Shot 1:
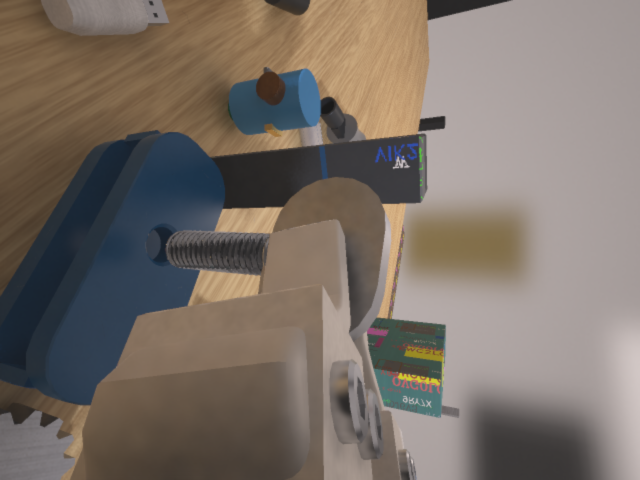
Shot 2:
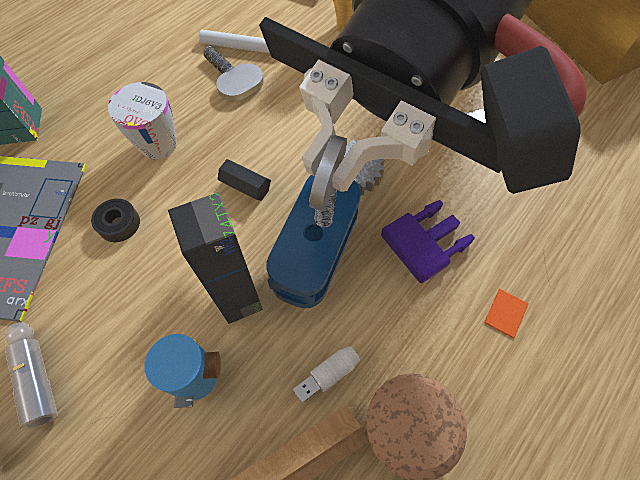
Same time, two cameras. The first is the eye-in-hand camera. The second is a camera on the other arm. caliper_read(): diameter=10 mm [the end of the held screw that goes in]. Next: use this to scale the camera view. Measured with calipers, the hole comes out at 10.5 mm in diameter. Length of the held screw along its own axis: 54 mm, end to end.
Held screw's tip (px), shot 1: (180, 249)
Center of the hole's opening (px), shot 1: (164, 244)
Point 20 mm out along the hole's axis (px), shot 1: (219, 246)
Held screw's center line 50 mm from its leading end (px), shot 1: (364, 260)
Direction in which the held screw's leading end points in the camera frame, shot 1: [-0.91, -0.03, 0.42]
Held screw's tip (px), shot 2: (323, 219)
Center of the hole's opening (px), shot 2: (314, 231)
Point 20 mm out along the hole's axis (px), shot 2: (313, 213)
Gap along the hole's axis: 11.7 mm
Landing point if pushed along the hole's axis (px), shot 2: (323, 229)
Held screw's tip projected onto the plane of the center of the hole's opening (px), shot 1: (148, 248)
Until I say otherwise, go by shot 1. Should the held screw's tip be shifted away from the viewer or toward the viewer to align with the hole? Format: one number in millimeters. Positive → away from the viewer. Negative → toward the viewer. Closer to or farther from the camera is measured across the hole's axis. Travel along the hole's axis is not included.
5.2
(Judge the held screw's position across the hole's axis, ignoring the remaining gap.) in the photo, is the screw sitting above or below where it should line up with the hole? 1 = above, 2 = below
2
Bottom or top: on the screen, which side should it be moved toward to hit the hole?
top
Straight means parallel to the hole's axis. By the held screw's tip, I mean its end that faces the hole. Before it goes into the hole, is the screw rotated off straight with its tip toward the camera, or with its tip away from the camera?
It's rotated with its tip away from the camera.
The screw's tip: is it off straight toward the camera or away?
Away, by 2°.
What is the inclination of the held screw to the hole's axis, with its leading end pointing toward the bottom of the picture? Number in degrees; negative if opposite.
-1
